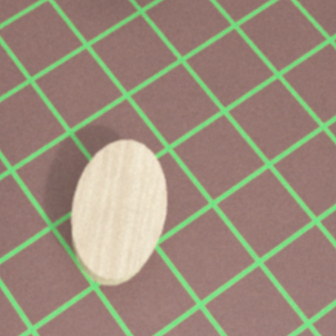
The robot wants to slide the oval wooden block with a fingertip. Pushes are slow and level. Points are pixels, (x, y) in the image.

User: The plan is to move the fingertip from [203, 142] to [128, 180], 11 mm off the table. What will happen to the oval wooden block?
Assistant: It slides, and turns counterclockwise by about 10° (seen from above).
